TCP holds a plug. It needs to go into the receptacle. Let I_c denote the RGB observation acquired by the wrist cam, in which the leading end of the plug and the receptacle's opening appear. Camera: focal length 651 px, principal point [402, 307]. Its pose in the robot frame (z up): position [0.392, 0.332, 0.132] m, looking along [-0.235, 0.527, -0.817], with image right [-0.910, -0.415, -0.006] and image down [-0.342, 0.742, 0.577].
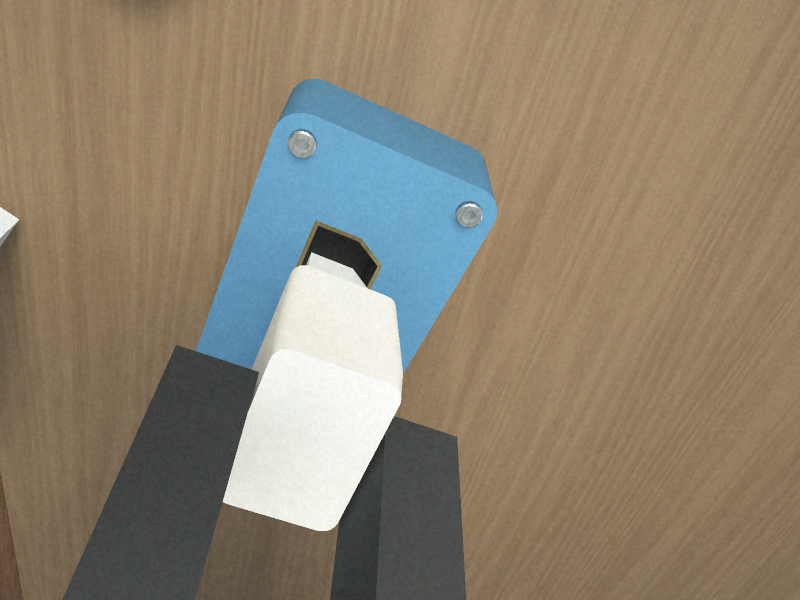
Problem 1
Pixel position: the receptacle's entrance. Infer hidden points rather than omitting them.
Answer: [330, 285]
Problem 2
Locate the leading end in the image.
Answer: [322, 318]
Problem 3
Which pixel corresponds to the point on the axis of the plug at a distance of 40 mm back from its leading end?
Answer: [306, 444]
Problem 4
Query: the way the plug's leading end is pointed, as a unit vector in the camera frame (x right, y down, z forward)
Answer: [-0.05, -0.42, 0.91]
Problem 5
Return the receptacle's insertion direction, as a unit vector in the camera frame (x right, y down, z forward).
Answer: [0.01, -0.58, 0.82]
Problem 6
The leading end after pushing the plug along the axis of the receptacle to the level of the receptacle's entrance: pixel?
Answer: [328, 289]
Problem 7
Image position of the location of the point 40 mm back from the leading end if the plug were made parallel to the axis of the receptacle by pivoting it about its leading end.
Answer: [293, 482]
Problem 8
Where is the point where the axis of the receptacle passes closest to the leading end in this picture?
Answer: [325, 314]
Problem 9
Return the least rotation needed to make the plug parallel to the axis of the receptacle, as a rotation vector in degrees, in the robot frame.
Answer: [-11, -1, 0]
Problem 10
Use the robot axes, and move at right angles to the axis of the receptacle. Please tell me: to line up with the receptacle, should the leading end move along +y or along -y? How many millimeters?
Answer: -y, 1 mm
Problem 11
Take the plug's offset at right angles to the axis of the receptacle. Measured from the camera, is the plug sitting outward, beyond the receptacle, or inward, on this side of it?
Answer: Outward
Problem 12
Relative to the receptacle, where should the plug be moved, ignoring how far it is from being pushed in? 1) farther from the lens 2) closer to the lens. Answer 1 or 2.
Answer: 2
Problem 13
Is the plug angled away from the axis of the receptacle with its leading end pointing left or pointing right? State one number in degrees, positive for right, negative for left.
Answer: -1
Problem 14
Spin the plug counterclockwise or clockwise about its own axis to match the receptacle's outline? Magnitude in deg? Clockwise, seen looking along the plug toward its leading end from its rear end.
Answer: 0°
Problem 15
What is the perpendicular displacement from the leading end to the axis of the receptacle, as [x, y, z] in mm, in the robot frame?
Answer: [0.0, -1.1, 0.0]
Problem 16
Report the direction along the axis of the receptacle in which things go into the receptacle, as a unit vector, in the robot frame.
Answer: [0.00, 0.00, -1.00]
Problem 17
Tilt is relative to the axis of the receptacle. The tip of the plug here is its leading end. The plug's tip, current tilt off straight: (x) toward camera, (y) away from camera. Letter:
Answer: y
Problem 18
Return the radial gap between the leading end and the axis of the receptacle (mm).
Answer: 1 mm
